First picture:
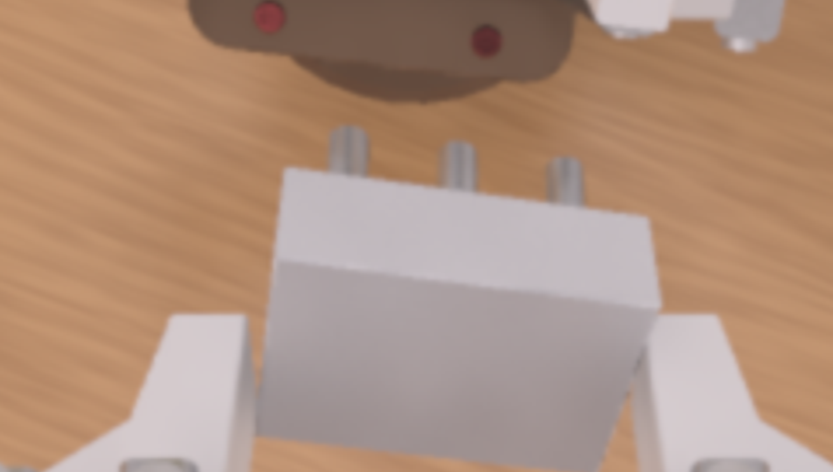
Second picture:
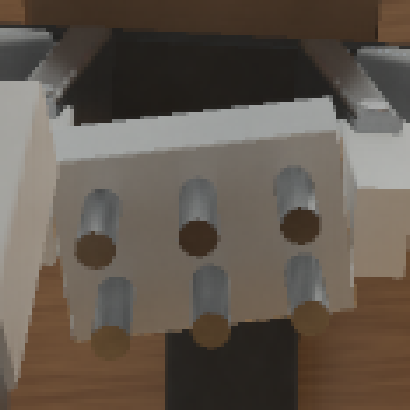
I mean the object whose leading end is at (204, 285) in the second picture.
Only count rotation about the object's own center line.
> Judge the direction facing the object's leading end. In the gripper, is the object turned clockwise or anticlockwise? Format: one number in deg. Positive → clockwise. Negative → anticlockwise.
-10
